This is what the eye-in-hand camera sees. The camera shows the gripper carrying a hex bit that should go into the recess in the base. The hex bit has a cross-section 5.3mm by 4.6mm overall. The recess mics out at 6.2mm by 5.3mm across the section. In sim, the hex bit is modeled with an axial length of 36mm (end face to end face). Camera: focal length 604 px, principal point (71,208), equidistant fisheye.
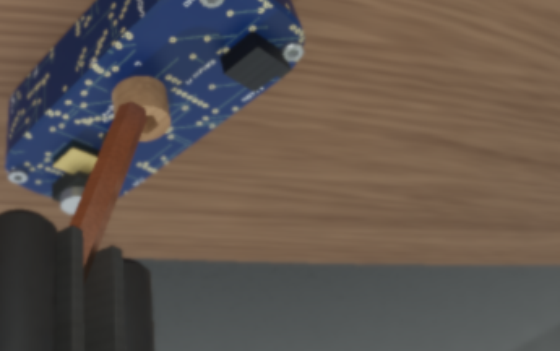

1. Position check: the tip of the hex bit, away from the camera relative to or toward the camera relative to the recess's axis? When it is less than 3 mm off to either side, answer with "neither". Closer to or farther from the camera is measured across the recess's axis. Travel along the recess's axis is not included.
toward
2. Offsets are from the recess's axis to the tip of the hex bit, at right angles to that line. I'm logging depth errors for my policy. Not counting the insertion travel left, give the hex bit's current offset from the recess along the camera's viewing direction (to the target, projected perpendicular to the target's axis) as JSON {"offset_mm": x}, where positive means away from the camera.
{"offset_mm": -9}
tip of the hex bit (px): (133,110)
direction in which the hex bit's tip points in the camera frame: [0.34, -0.81, 0.49]
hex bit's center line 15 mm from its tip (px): (106,179)
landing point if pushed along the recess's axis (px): (132,94)
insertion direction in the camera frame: [-0.02, -0.85, 0.52]
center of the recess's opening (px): (142,124)
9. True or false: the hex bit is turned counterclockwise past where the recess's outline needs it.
False
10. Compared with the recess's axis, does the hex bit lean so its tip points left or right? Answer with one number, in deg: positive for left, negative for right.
-20.7
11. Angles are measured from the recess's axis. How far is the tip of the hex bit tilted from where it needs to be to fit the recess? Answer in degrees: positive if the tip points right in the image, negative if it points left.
+20.7°
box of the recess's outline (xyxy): [126, 114, 158, 133]
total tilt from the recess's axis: 21.0 degrees
